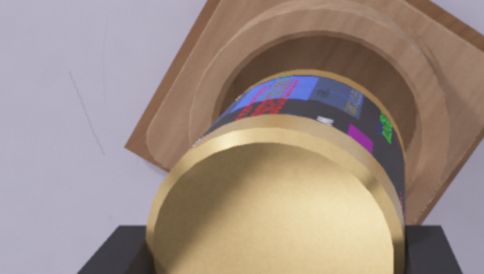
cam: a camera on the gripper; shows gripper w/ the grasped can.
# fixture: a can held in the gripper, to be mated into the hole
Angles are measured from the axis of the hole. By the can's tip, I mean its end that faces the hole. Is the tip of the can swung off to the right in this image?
Yes.
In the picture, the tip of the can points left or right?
right
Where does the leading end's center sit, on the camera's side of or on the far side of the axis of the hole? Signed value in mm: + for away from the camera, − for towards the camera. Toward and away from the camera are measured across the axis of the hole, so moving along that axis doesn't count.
+0.7
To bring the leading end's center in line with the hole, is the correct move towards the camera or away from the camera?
towards
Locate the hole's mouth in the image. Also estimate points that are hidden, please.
(319, 139)
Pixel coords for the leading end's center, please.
(310, 161)
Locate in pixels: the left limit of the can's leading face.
(224, 148)
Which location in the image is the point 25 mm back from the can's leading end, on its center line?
(295, 197)
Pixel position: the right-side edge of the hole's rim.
(421, 153)
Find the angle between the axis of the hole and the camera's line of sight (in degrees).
17
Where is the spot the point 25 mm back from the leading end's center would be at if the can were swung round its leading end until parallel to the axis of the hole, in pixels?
(304, 198)
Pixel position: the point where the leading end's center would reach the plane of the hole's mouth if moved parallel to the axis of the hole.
(313, 141)
